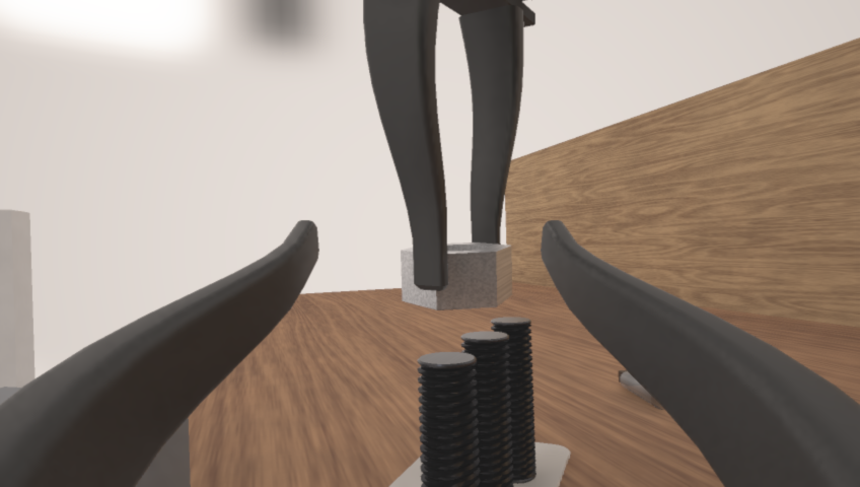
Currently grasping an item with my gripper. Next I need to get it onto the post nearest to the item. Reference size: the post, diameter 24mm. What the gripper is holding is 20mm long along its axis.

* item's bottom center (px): [458, 298]
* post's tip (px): [446, 357]
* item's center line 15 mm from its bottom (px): [457, 261]
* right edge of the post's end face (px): [474, 357]
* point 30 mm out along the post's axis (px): [444, 281]
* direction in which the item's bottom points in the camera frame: [0.03, 1.00, 0.09]
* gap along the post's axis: 23 mm
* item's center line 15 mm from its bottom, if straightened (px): [456, 261]
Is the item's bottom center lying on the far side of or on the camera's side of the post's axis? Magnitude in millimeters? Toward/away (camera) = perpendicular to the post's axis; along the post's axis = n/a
3 mm to the far side
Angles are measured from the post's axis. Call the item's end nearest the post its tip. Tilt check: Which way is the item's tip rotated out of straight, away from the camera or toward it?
The tip is rotated 5.4° away from the camera.
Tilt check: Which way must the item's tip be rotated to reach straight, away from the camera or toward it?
The tip must be rotated 5.4° toward the camera.
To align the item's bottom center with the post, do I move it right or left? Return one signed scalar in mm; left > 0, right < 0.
5
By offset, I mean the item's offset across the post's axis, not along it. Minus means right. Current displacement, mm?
-5 mm
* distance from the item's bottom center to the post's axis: 6 mm
